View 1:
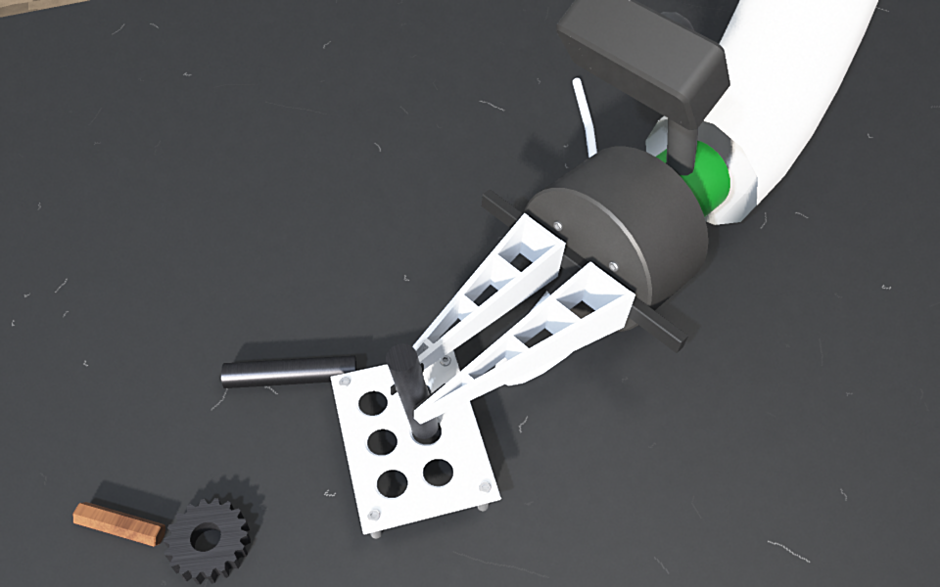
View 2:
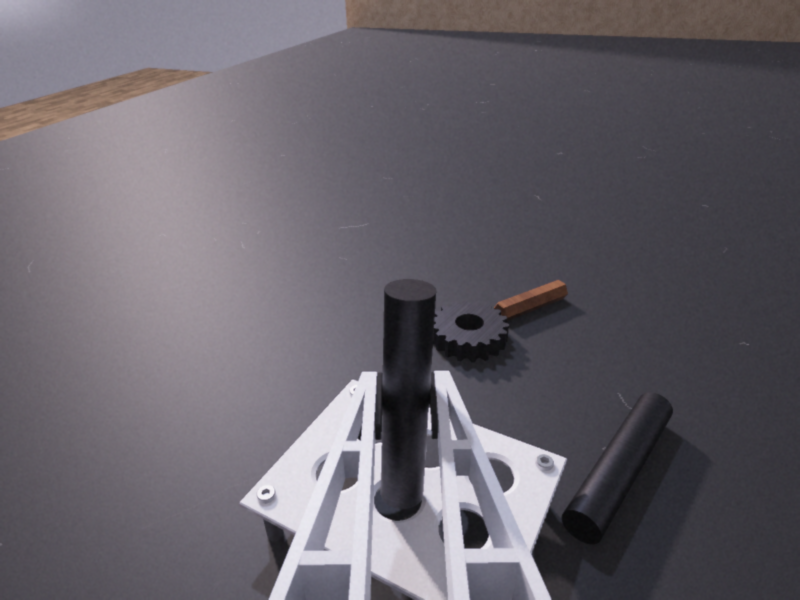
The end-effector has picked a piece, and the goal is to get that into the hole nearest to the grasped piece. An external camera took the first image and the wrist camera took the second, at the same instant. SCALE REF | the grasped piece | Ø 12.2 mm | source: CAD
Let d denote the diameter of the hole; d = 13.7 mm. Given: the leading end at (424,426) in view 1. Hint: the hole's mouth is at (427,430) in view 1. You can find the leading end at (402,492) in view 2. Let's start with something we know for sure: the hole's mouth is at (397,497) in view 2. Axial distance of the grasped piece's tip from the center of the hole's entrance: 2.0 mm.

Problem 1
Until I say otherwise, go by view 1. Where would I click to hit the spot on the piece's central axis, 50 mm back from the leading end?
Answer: (406,373)
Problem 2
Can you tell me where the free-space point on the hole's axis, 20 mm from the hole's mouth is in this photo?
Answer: (426,408)
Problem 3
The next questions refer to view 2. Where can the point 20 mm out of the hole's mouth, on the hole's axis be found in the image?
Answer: (396,449)
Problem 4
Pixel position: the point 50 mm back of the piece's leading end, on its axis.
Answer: (408,337)
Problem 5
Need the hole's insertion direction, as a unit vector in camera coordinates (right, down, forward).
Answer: [0.02, 0.84, 0.55]
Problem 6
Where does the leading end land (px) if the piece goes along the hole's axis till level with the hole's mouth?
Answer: (402,496)
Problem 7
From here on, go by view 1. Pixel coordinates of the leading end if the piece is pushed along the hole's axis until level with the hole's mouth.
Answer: (424,428)
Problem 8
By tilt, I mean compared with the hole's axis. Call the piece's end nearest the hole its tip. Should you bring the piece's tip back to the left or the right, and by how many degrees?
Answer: The left, 8°
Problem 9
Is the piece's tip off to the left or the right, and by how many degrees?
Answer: The right, 8°
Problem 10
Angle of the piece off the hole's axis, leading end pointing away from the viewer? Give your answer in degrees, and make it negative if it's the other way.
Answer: 3
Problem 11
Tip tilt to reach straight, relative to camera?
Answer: 3° toward the camera.
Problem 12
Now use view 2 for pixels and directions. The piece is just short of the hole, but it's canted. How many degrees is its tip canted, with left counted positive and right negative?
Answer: +3°
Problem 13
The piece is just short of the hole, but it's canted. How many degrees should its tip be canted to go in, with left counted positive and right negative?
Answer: -3°
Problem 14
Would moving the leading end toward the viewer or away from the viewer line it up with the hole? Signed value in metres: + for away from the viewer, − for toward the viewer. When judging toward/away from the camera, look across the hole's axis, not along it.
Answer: -0.0002
